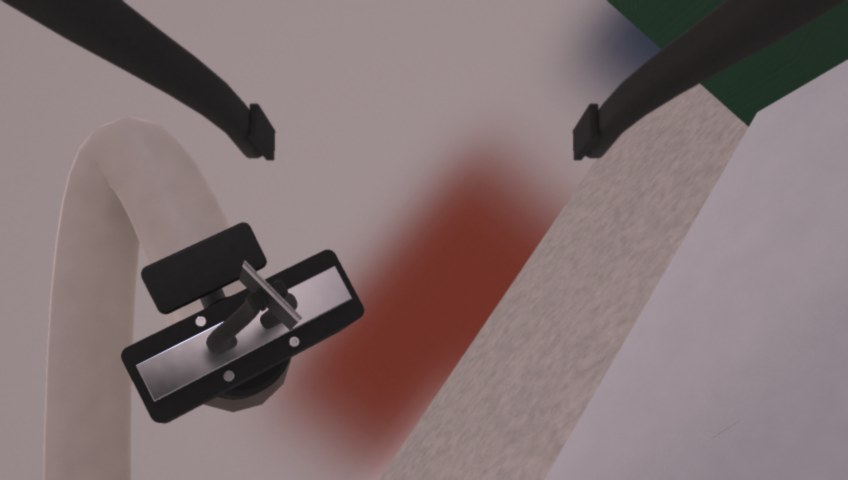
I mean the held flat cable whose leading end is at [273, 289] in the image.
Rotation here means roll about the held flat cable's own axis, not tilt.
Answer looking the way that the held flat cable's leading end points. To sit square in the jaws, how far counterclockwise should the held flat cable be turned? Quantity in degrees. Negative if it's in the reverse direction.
+17
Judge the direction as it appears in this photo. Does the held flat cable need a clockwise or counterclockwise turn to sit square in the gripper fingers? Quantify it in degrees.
17° clockwise
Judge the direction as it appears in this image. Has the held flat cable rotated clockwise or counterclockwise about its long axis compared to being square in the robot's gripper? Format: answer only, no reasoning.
Counterclockwise
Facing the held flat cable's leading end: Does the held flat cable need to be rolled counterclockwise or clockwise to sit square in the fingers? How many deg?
17° clockwise
